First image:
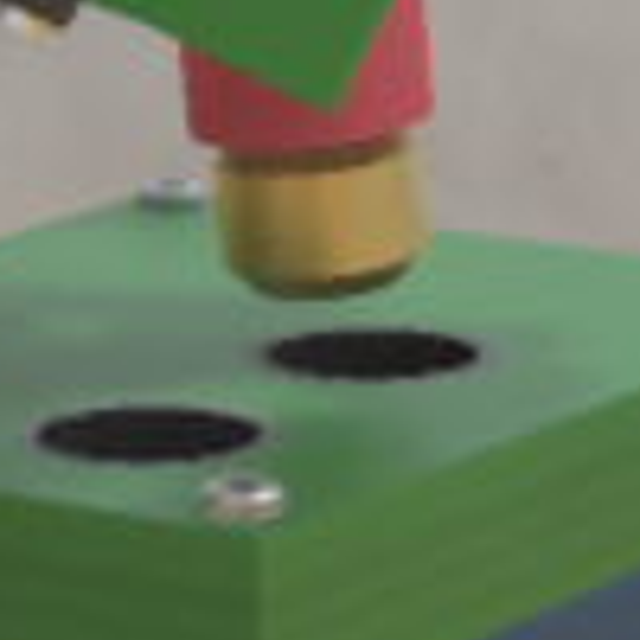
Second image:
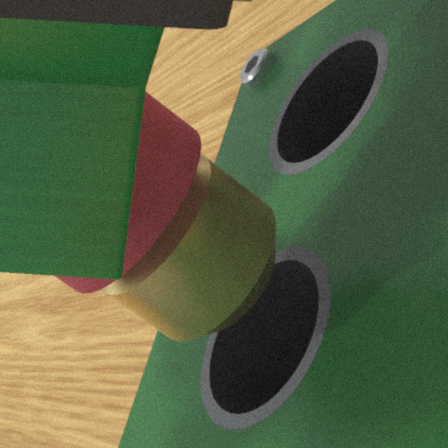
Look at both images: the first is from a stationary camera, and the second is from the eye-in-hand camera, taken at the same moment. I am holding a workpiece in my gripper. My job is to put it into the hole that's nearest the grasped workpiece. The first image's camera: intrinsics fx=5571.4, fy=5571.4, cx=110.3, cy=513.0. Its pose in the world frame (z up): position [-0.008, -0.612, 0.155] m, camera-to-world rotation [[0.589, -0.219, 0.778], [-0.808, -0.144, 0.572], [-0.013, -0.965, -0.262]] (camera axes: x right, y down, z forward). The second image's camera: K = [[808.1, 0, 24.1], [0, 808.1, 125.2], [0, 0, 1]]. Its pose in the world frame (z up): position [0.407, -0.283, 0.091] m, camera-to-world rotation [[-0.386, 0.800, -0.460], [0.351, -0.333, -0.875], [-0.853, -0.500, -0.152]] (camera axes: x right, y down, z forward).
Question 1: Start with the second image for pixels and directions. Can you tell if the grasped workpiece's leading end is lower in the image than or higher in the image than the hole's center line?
Higher
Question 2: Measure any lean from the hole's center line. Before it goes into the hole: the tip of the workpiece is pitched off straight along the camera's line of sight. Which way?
Away from the lens
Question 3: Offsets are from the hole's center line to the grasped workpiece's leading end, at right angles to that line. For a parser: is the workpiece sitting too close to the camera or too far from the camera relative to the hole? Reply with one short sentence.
It is too close to the camera.
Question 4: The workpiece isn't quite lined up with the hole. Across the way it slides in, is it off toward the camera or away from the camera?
toward
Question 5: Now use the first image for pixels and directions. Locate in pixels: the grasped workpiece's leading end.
(329, 281)
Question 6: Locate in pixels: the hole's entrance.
(372, 354)
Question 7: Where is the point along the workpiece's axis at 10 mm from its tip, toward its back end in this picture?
(316, 166)
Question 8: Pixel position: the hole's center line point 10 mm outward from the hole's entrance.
(372, 238)
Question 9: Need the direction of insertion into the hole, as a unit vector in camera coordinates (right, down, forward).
[0.01, 0.97, 0.26]
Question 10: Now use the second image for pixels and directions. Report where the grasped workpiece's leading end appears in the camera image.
(233, 281)
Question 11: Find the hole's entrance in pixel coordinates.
(260, 334)
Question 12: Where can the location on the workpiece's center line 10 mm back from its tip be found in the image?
(161, 229)
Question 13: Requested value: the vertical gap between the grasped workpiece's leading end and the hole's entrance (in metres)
0.0065 m
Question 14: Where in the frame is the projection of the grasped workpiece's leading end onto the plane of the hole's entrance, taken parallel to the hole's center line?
(281, 309)
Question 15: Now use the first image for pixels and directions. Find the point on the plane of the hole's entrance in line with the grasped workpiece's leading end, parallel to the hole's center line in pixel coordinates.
(329, 356)
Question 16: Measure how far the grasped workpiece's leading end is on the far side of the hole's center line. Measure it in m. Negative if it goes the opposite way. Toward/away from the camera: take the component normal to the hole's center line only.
-0.0007
